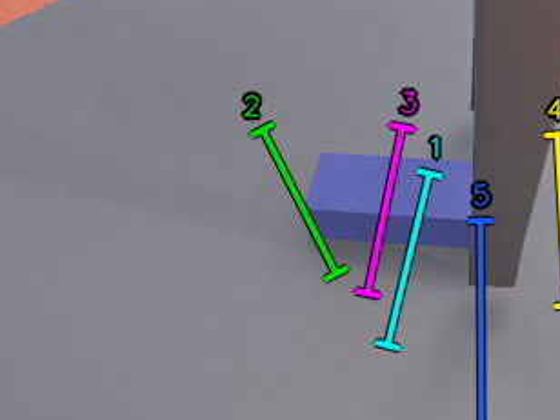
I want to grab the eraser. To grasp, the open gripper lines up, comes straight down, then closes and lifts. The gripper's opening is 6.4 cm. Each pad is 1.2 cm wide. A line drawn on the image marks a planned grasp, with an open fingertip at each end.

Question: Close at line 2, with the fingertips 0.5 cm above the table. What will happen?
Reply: It slips out as the fingers close.
